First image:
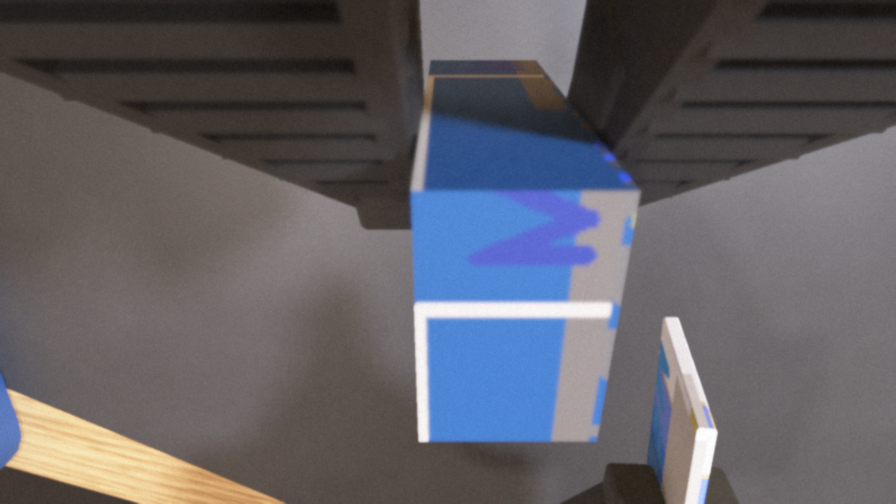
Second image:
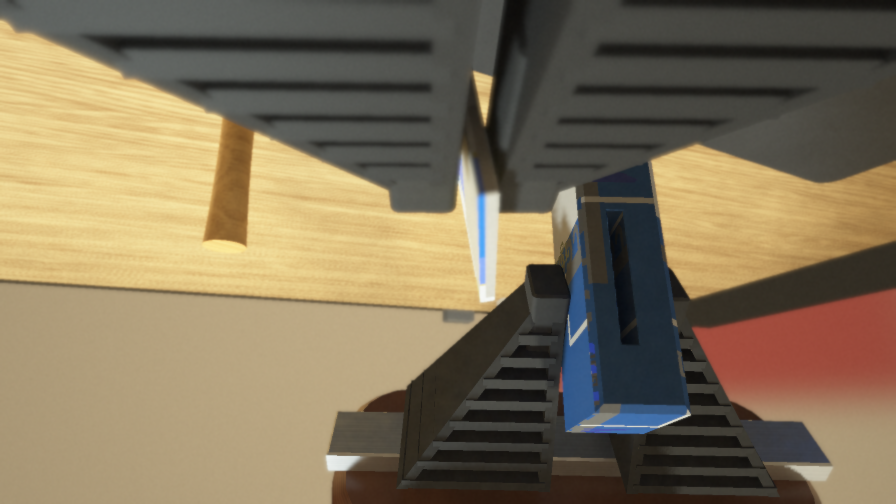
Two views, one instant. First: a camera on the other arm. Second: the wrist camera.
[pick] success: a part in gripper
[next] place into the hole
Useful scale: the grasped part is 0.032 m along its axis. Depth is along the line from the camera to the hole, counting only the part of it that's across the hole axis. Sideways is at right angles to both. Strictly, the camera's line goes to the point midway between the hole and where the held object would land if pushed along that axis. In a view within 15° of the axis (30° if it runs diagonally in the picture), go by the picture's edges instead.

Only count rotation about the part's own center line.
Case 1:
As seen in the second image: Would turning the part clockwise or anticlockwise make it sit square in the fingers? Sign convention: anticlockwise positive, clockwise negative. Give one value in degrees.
-8

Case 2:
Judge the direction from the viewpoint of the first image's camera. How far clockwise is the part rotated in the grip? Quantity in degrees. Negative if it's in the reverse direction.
8

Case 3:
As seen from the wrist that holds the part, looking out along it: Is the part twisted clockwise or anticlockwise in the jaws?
anticlockwise

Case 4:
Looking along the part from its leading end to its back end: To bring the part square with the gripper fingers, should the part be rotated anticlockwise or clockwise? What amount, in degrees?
anticlockwise, 8°
